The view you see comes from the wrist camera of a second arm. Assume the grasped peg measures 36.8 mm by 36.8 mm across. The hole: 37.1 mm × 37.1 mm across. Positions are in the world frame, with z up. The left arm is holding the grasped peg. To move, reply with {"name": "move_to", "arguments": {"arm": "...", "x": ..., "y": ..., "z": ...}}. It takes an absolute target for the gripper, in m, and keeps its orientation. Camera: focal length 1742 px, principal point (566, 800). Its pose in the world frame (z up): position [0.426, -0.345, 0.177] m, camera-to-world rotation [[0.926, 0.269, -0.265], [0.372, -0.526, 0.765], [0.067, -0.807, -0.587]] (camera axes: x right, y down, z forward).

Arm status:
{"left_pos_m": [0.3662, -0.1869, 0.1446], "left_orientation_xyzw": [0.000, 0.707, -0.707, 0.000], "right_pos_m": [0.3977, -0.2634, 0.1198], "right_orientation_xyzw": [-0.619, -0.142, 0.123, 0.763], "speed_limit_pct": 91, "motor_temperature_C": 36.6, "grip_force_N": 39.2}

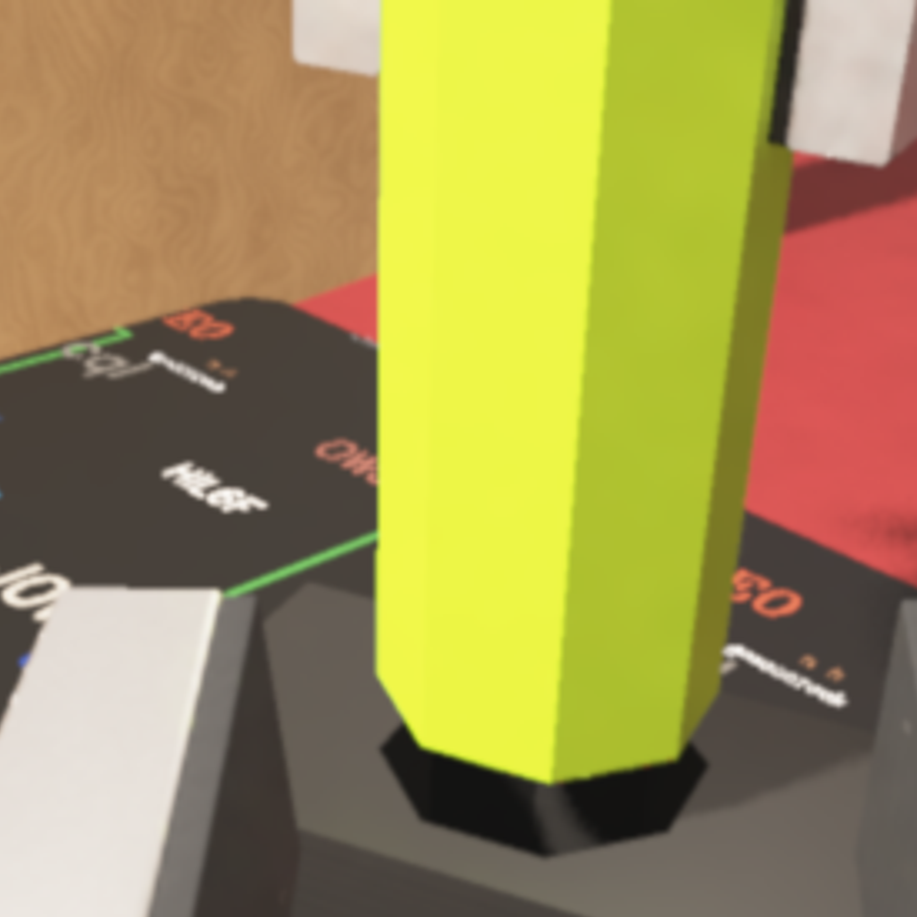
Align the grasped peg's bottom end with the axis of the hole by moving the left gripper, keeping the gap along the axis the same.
{"name": "move_to", "arguments": {"arm": "left", "x": 0.3663, "y": -0.1868, "z": 0.1446}}

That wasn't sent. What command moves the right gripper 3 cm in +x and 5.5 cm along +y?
{"name": "move_to", "arguments": {"arm": "right", "x": 0.4277, "y": -0.2084, "z": 0.1198}}
